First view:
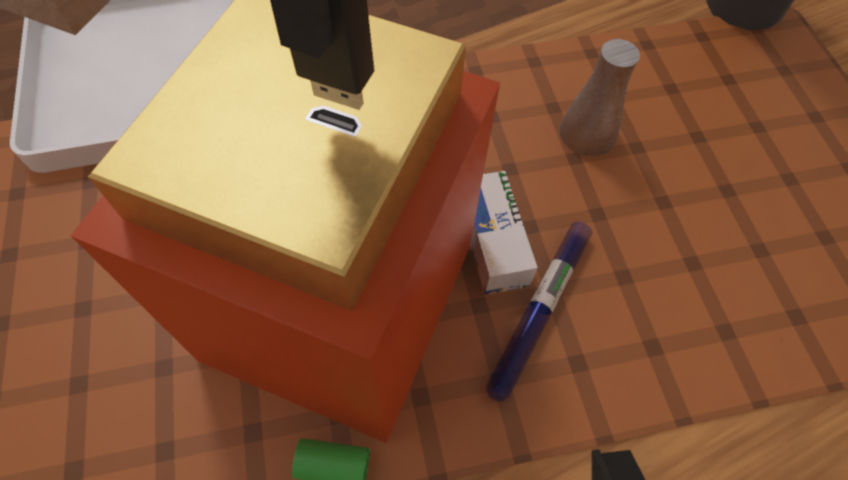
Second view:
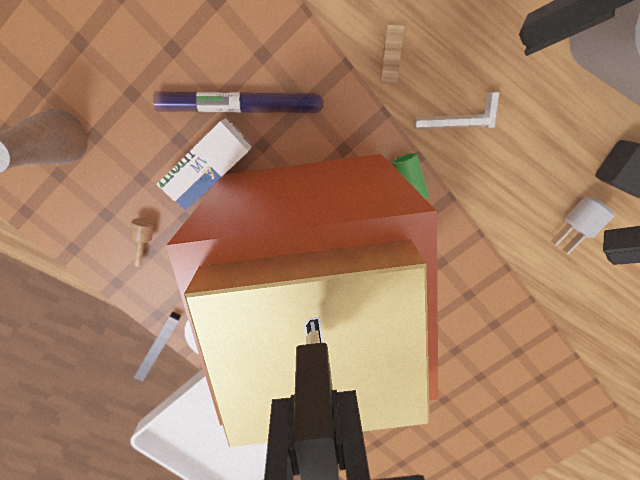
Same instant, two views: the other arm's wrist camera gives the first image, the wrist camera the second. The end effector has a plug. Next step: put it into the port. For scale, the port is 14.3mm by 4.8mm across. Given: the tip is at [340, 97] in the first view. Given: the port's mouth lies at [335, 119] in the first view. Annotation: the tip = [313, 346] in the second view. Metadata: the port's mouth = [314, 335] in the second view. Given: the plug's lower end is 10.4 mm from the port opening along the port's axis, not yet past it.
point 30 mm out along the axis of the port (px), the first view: [321, 39]
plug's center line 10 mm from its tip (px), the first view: [335, 70]
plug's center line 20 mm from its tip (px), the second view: [315, 390]
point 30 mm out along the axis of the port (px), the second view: [316, 394]
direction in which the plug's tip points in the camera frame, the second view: [-0.03, -0.42, 0.91]
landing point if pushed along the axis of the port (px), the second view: [313, 329]
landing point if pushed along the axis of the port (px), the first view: [343, 122]

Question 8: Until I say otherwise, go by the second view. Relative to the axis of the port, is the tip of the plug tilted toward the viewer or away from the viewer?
toward

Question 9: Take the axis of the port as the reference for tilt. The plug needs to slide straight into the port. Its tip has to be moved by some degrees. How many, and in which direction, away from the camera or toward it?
2 degrees, away from the camera.

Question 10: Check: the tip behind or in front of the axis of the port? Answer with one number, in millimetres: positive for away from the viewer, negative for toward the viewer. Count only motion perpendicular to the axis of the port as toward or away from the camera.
-2.8

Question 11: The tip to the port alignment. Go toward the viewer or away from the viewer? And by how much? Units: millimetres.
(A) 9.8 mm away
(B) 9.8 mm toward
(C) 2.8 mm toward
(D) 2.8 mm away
D

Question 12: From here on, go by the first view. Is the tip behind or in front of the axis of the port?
in front
